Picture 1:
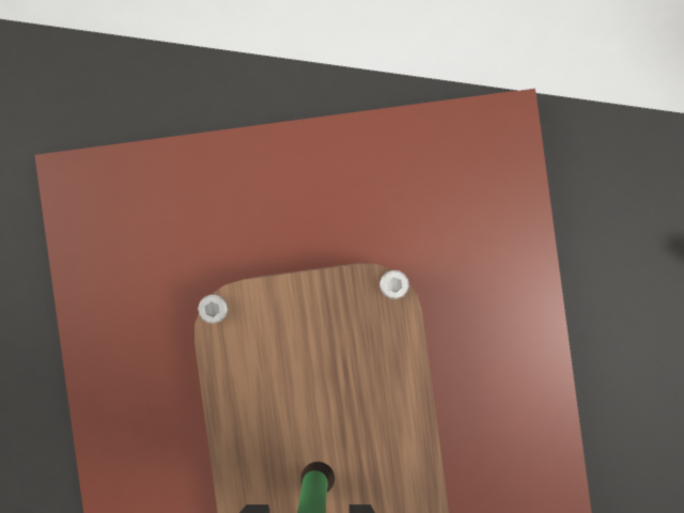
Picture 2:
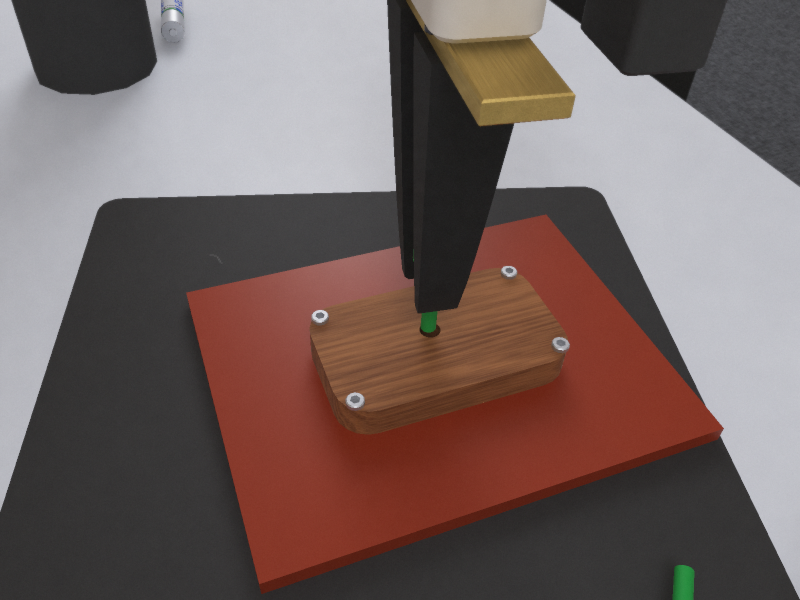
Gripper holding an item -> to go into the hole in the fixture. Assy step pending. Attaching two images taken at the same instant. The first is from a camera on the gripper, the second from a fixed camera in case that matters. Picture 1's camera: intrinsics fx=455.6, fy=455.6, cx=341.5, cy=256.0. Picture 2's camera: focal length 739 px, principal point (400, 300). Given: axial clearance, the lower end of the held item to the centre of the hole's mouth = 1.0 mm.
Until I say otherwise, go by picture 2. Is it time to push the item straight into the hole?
Yes. It's lined up and straight, so guide it straight in.
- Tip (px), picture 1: (315, 483)
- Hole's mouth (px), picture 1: (317, 478)
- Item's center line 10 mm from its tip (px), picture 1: (312, 507)
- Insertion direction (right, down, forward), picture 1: [0.00, 0.00, 1.00]
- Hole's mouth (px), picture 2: (429, 329)
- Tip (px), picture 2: (428, 326)
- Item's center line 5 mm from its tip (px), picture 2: (429, 317)
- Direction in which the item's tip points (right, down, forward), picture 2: [-0.04, 0.72, 0.69]
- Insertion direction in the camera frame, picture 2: [-0.04, 0.72, 0.70]
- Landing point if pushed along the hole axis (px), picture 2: (428, 328)
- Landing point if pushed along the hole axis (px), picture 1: (315, 480)
